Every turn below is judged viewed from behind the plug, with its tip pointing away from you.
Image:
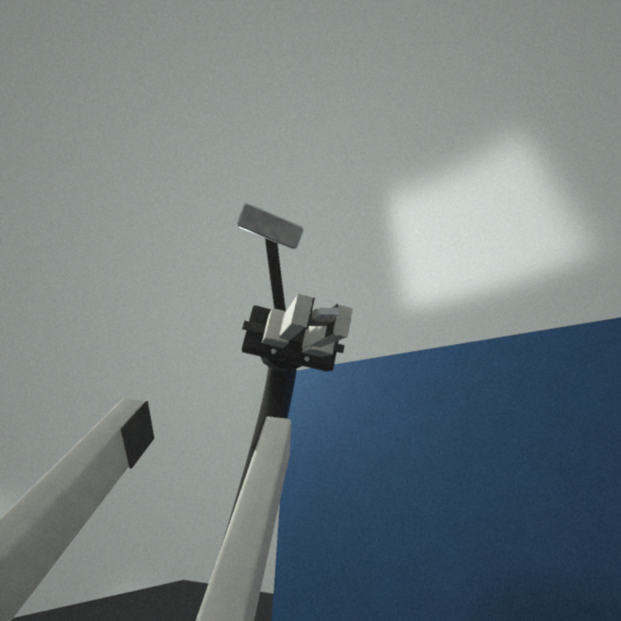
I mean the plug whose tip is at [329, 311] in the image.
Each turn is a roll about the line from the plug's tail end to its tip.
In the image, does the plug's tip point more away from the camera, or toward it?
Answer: toward
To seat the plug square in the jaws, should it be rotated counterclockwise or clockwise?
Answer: counterclockwise
